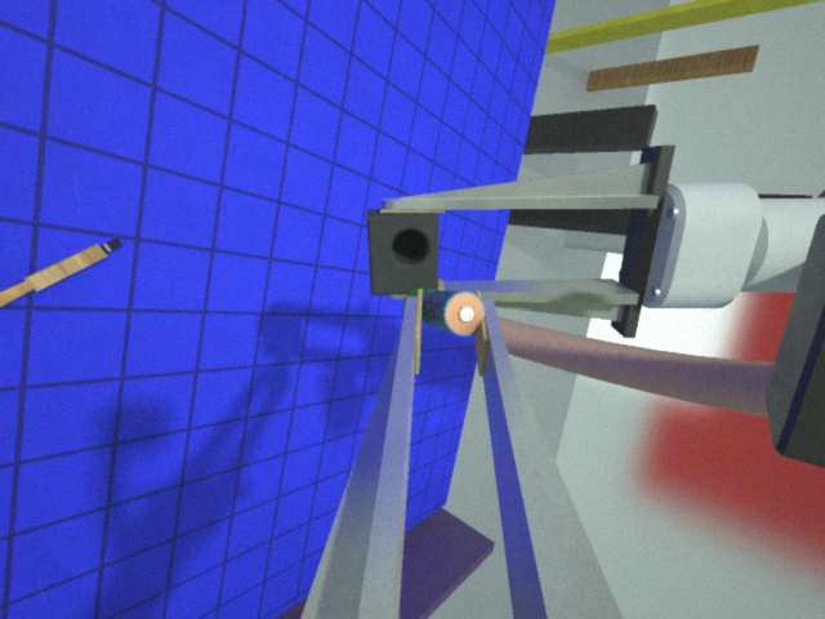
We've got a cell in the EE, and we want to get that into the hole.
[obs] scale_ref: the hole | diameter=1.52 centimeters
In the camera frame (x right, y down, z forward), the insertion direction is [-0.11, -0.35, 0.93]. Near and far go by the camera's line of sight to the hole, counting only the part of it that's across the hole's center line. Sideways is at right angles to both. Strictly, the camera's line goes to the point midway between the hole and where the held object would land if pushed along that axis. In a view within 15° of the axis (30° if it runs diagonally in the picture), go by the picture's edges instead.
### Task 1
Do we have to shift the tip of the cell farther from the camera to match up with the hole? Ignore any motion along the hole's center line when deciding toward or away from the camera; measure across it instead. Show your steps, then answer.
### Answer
Tip at (418, 305), hole at (410, 248)
Gap along the axis ≈ 3.1 mm
Pushed straight in, it lands at (417, 302)
Its miss has a component of 53.0 px farther from the camera
Scale that way ≈ 2.21 px/mm
Offset = 53.0 / 2.21 = 24.0 mm
Final answer: No

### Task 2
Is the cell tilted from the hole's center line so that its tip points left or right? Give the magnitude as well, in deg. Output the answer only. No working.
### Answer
Left, 16°

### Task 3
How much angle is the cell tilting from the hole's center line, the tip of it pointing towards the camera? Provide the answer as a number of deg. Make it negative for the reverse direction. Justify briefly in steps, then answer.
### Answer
Tip at (418, 305)
50 mm back along its center line: (465, 313)
If it were straight, that would be at (437, 358)
The difference has a component of 26.4 px closer to the camera
At about 2.84 px/mm, that's 26.4 / 2.84 = 9.3 mm
Its back end leans asin(9.3 / 50) = 11° that way, so its tip points farther from the camera
Final answer: -11
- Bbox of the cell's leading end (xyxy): [402, 289, 433, 321]
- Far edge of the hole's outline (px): (416, 264)
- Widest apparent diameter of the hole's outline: 36 px
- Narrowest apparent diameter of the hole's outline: 35 px
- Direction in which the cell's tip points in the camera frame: [-0.28, -0.06, 0.96]
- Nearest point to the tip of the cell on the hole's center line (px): (411, 249)
